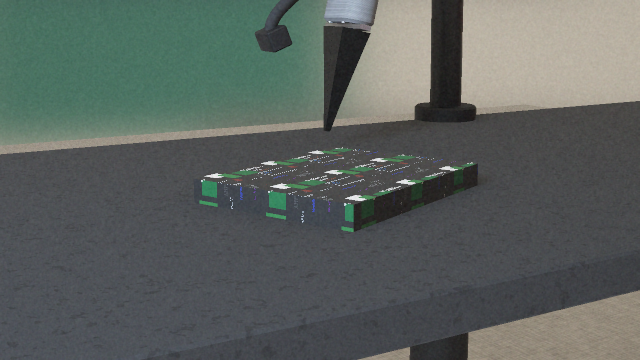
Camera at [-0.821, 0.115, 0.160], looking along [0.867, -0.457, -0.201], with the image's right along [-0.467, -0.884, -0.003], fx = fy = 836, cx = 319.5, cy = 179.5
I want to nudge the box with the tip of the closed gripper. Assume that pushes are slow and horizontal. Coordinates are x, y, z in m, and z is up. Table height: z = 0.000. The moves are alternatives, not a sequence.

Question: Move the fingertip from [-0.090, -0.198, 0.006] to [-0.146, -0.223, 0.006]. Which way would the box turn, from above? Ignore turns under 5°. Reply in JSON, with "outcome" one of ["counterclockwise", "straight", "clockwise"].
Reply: {"outcome": "straight"}

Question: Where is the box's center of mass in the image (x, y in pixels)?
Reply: [342, 182]

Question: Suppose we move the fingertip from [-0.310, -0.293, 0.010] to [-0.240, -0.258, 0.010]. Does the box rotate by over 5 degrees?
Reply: No

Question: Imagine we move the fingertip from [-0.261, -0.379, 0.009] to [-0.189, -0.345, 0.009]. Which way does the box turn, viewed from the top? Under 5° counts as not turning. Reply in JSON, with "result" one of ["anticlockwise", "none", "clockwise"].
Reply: {"result": "anticlockwise"}

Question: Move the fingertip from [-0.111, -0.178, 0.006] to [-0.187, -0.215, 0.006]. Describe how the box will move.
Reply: It slides, and turns counterclockwise by about 10° (seen from above).

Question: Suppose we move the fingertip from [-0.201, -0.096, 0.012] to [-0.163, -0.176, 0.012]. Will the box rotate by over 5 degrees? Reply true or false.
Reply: true

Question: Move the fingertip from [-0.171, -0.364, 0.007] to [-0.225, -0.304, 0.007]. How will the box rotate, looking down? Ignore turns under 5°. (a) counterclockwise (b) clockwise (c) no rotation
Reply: b

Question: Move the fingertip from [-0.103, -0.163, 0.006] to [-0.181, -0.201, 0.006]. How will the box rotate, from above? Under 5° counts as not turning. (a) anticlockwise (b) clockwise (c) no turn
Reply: a
